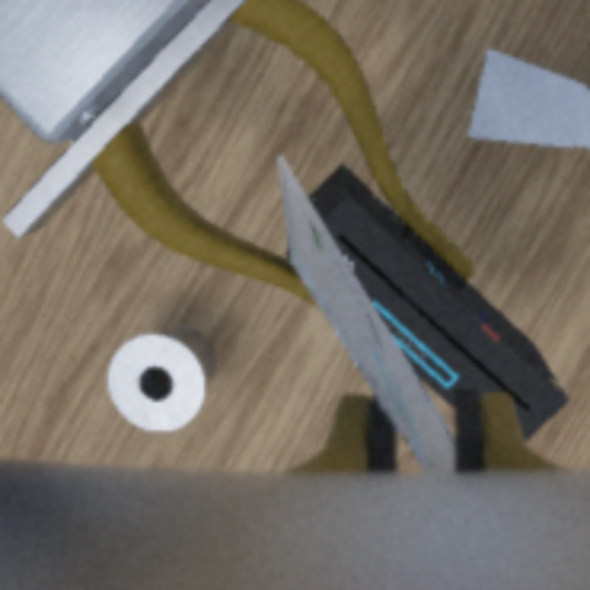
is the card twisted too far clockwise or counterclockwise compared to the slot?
clockwise
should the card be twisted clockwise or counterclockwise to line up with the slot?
counterclockwise
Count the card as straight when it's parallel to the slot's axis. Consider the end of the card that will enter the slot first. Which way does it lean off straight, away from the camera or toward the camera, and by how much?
Away from the camera, 3°
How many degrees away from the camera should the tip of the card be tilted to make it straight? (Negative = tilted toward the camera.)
-3°
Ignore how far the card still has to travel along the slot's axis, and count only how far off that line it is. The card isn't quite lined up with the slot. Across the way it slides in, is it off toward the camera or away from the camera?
toward
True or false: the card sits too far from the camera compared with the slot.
False
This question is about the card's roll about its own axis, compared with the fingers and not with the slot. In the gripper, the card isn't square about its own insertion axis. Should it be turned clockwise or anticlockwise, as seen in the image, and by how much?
clockwise, 30°
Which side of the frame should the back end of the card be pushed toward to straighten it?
Left
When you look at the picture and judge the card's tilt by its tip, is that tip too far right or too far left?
The tip is too far left.
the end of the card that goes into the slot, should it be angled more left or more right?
right
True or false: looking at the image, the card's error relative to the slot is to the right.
False
